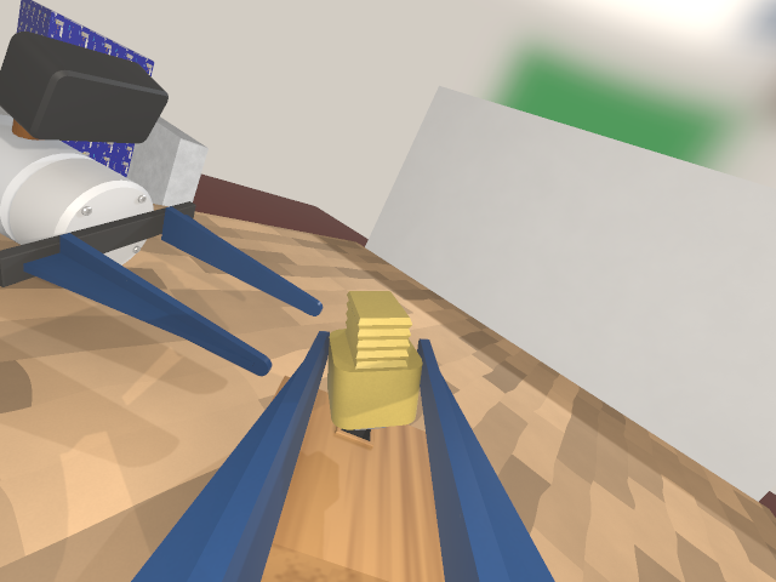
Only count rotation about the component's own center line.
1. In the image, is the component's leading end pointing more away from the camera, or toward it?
away
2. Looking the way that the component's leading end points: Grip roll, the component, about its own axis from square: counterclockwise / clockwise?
counterclockwise
